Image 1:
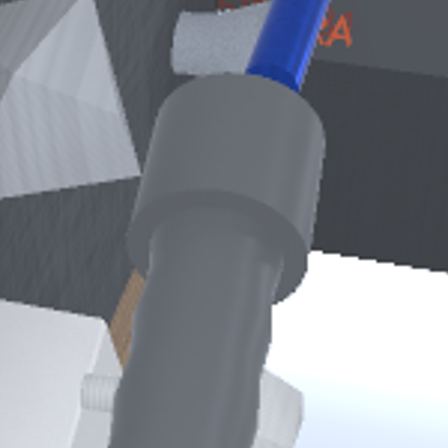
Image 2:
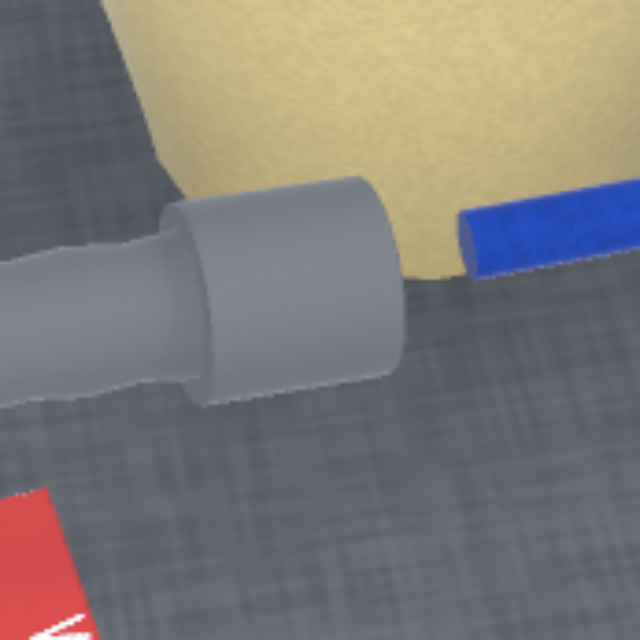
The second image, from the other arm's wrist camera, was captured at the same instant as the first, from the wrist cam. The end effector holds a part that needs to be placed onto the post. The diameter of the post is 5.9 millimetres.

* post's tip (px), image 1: [269, 87]
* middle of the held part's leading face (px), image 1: [239, 135]
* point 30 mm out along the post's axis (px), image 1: [195, 293]
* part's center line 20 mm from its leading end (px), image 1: [210, 287]
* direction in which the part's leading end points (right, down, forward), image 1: [0.20, -0.73, 0.65]
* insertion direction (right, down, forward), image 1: [0.30, -0.68, 0.67]
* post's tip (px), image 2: [466, 245]
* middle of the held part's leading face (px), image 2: [373, 274]
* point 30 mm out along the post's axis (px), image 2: [106, 313]
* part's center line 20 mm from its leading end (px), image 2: [135, 312]
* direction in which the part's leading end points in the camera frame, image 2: [0.93, -0.14, 0.35]
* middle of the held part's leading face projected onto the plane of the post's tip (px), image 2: [466, 257]
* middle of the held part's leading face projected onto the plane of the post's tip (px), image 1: [257, 86]
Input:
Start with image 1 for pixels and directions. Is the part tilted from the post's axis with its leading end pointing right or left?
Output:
left
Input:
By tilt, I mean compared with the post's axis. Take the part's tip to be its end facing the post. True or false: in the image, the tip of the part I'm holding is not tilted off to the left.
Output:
False
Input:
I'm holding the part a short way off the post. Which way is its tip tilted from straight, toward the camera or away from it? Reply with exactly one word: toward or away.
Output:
toward
